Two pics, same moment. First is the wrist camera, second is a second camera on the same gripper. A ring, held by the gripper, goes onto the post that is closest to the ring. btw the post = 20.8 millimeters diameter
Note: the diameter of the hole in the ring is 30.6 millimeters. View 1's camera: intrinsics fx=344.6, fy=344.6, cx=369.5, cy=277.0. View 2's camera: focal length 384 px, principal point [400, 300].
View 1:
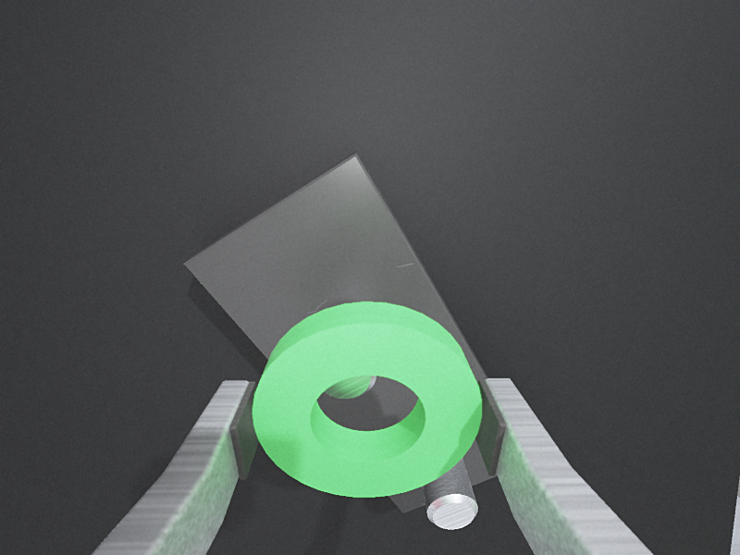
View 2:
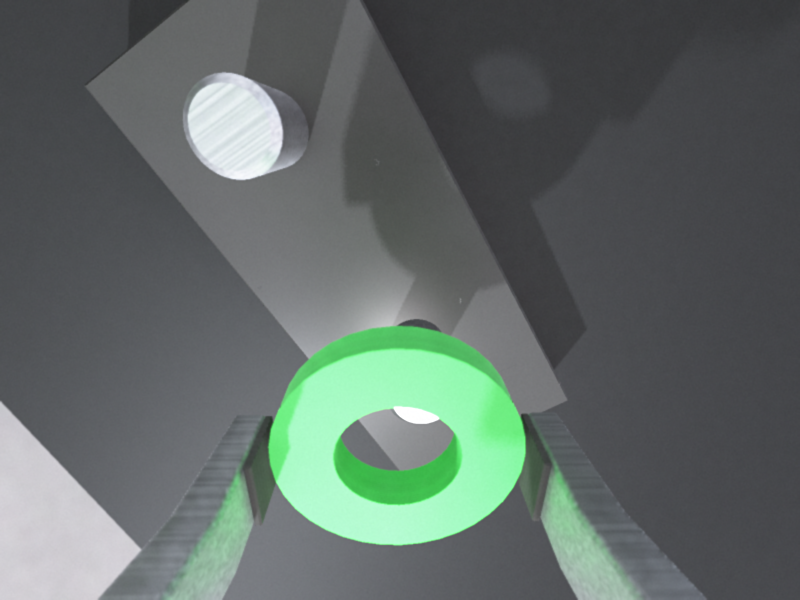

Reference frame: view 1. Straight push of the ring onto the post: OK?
No. Shift the ring 7.1 mm to the left. Then push it straight on.
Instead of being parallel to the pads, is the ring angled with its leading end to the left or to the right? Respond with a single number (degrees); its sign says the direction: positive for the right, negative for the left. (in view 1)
0
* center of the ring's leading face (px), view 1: [367, 392]
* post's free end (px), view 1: [344, 378]
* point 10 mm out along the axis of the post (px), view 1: [342, 401]
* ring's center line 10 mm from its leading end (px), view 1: [368, 419]
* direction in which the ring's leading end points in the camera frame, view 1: [-0.02, -0.40, 0.92]
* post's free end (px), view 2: [422, 399]
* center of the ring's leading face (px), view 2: [397, 427]
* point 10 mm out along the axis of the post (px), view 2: [425, 424]
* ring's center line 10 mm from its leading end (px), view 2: [397, 456]
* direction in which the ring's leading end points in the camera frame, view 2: [-0.02, -0.40, 0.92]
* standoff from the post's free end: 8.9 mm
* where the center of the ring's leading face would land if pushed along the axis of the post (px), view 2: [396, 405]
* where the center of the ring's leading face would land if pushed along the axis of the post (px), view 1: [367, 373]
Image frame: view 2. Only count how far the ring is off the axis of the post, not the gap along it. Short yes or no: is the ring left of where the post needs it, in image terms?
Yes
